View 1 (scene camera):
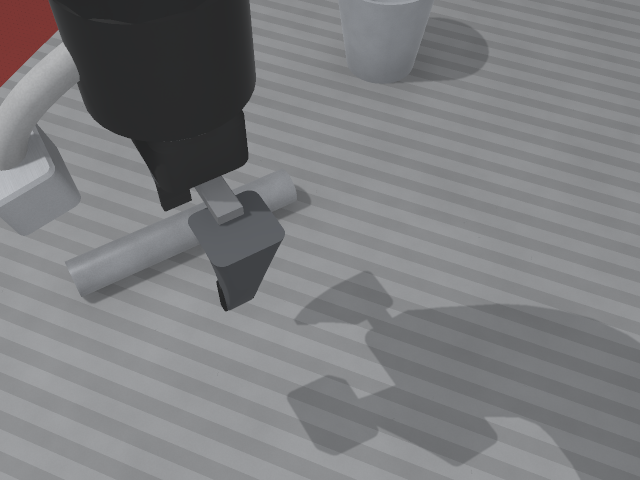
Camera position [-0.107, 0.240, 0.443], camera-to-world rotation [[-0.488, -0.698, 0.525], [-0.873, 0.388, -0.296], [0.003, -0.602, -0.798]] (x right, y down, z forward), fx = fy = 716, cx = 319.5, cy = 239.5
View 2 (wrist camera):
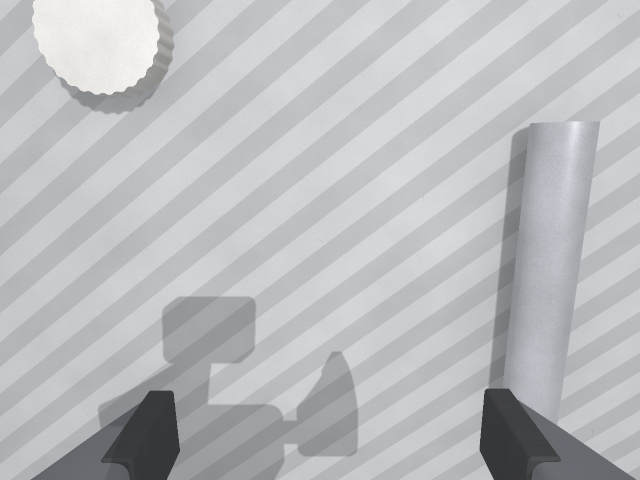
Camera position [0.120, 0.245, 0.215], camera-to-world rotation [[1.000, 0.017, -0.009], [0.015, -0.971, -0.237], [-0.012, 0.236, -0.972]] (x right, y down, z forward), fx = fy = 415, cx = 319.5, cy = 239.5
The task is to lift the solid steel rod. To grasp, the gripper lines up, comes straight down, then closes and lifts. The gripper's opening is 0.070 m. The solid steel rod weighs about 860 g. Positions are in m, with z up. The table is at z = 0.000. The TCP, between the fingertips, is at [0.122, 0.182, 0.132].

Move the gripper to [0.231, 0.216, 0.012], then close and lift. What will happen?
It swings in the fingers, since they grip too far from its center of mass.

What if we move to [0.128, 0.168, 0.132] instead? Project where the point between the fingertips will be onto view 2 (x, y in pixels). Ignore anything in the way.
[351, 470]

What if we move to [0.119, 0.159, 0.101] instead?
[317, 418]
